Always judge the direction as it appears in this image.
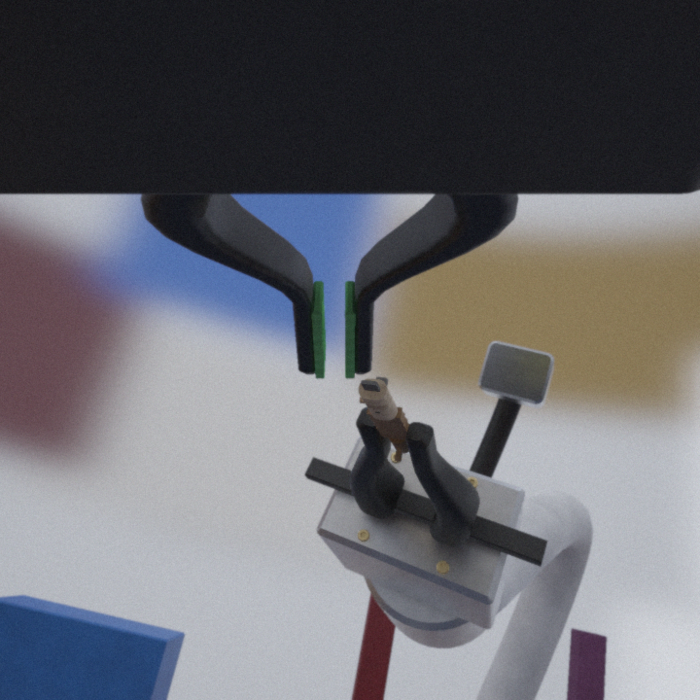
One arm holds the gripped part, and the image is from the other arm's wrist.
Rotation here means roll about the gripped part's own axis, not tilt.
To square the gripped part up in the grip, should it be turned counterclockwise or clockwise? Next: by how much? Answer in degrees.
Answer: 10° clockwise
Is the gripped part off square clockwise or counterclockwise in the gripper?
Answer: counterclockwise
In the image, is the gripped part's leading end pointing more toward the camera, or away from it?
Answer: toward
